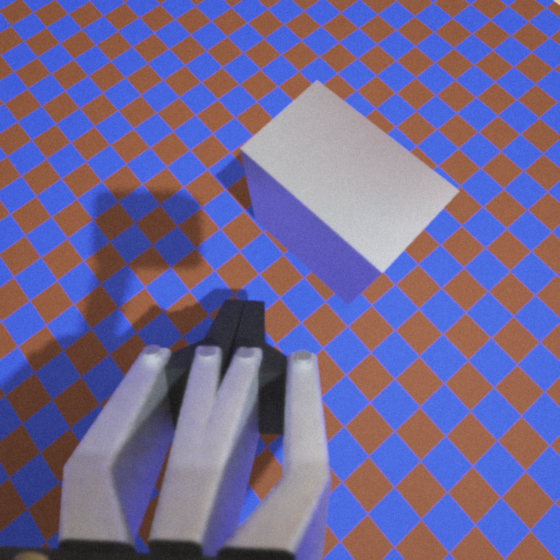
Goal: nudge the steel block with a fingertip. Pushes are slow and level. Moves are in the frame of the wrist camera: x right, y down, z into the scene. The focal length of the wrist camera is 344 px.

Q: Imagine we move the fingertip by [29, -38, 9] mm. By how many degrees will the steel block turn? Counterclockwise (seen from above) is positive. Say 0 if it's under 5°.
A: 0

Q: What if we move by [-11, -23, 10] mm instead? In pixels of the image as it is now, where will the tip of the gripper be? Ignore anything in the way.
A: [220, 265]

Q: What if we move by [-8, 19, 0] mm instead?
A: [224, 376]

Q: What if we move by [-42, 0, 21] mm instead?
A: [153, 319]

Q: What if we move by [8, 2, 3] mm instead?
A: [266, 330]
